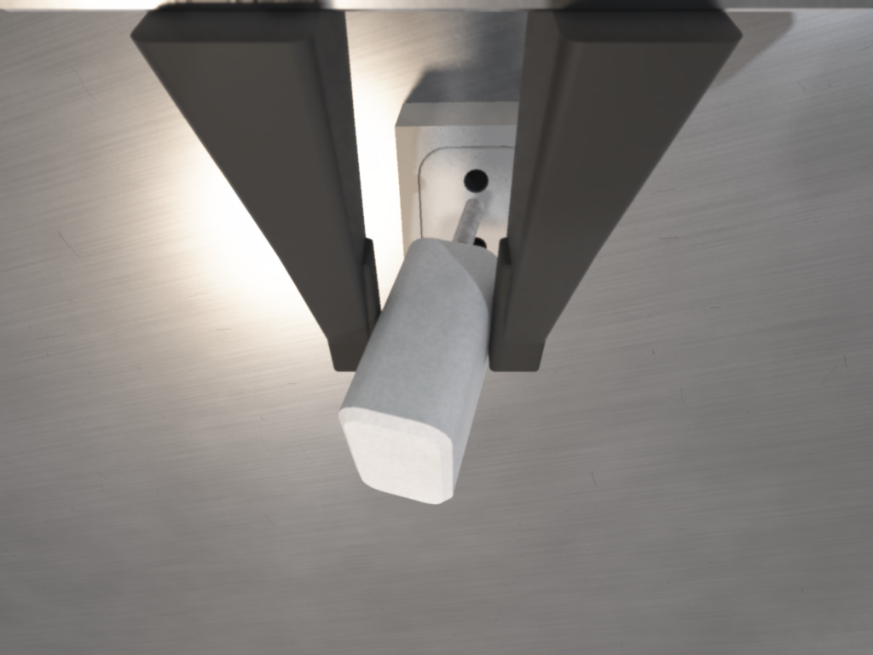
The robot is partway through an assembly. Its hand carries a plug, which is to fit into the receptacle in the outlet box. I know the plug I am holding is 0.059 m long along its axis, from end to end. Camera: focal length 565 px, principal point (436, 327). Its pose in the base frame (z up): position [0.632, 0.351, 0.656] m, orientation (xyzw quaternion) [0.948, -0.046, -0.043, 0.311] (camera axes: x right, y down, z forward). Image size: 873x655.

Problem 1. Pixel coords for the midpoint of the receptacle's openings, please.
(475, 215)
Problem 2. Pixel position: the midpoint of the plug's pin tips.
(474, 236)
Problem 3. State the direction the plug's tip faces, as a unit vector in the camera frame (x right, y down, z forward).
[0.27, -0.78, 0.57]
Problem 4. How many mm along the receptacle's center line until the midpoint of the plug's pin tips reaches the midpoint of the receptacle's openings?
20 mm
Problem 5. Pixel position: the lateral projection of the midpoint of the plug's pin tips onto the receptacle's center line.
(475, 251)
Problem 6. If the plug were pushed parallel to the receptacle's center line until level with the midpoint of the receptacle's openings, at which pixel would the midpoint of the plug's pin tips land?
(474, 200)
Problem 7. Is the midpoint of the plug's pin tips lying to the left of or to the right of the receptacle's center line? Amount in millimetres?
0 mm
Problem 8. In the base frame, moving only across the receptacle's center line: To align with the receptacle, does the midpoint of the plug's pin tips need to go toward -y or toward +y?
-y
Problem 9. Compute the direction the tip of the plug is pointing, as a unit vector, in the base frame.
[0.25, 0.26, -0.93]
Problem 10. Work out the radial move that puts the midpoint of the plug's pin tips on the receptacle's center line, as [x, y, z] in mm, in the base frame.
[0.0, -4.1, 0.0]
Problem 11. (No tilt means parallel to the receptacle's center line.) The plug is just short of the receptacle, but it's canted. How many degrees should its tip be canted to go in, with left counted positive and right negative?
+13.5°
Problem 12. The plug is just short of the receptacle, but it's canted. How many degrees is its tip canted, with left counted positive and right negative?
-13.5°
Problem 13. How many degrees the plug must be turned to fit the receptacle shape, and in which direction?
2.8° counterclockwise
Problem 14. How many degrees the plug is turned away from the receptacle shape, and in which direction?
2.8° clockwise
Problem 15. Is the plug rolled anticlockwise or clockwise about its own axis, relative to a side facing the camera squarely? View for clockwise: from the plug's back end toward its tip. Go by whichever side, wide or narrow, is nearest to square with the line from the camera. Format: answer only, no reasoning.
Anticlockwise
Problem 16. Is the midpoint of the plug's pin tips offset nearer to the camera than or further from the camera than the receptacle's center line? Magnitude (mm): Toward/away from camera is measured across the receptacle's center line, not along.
4 mm nearer
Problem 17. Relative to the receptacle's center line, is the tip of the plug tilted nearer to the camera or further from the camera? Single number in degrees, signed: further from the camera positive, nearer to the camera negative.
-16.4
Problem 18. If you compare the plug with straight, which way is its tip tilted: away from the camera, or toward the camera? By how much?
Toward the camera, 16.4 degrees
